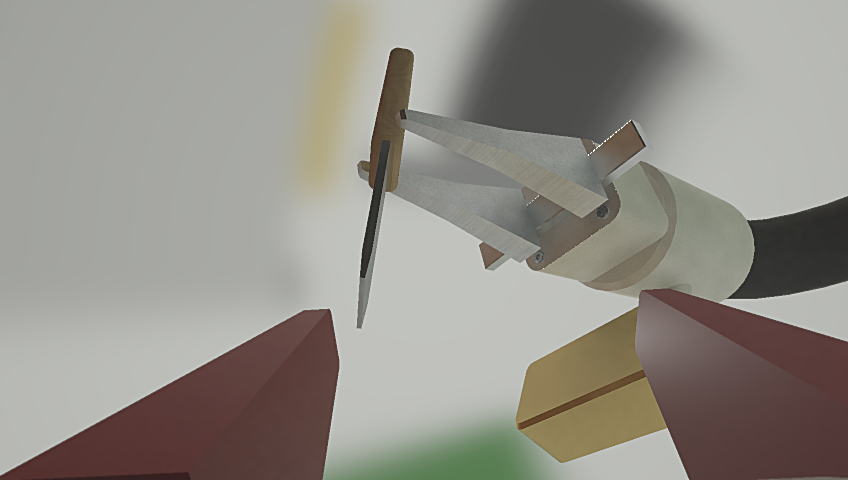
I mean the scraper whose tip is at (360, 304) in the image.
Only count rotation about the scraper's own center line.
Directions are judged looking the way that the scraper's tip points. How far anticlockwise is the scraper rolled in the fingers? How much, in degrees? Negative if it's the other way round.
-27

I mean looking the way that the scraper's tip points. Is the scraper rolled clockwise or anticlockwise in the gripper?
clockwise

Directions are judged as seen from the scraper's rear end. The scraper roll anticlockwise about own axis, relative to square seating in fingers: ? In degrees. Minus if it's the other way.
-27
